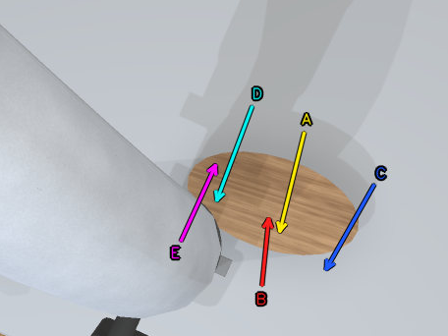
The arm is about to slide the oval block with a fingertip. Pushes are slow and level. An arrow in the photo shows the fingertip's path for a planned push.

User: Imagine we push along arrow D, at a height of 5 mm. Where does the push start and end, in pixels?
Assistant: From (252, 106) to (216, 200)

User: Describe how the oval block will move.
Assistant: It slides, and turns counterclockwise by about 35° (seen from above).
